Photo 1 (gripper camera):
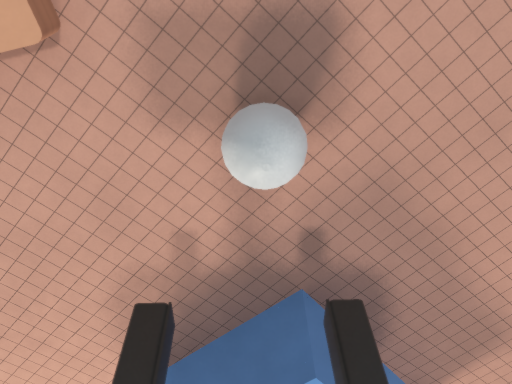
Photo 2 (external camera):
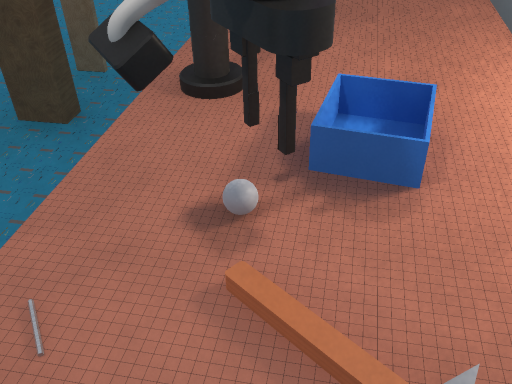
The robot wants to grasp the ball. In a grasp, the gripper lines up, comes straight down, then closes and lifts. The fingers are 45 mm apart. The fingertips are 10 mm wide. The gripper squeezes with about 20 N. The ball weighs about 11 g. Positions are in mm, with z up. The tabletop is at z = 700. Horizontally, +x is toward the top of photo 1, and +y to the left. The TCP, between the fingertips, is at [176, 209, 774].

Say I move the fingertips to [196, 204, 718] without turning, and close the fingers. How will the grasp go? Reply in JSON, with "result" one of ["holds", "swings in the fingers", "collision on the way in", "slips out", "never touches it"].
{"result": "holds"}

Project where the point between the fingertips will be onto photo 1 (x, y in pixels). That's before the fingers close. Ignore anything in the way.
[259, 163]
